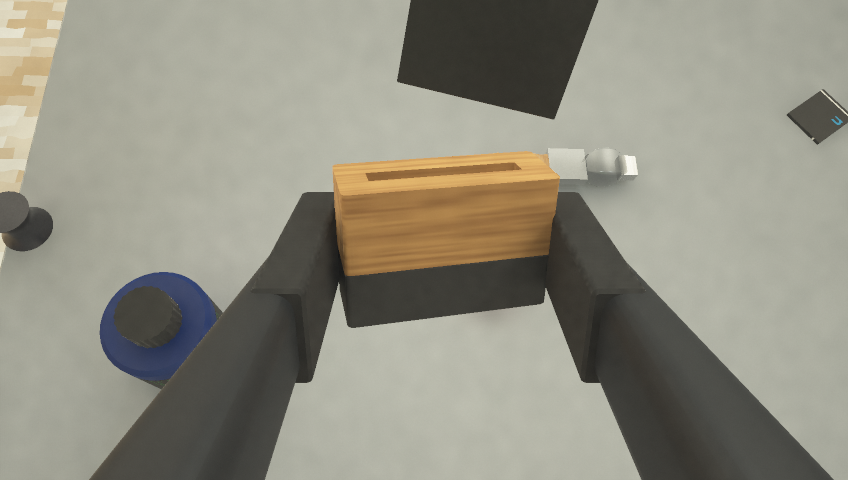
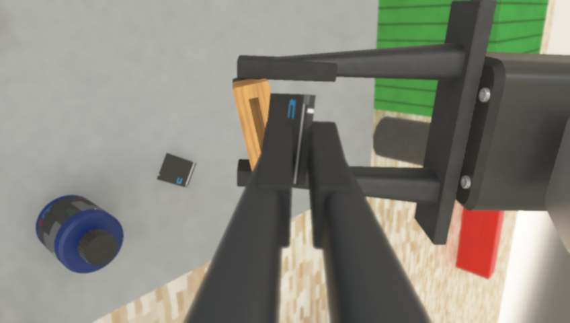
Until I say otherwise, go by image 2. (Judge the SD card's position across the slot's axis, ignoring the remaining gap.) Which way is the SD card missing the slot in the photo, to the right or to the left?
It's missing it to the right.

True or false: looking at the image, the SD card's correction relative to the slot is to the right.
False

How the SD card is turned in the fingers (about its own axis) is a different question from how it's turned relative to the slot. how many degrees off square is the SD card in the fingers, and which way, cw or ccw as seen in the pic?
5.4° cw

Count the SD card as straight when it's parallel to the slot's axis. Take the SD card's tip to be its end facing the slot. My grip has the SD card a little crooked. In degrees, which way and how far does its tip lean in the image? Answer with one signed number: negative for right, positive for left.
15.3°

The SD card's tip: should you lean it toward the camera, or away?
toward

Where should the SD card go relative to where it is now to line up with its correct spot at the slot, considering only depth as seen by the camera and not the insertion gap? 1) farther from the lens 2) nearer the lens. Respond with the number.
1

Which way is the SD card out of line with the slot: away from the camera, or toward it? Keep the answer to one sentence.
It is out of line toward the camera.

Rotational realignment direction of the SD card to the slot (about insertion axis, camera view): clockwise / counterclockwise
counterclockwise

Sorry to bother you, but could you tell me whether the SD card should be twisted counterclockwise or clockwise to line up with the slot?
Counterclockwise
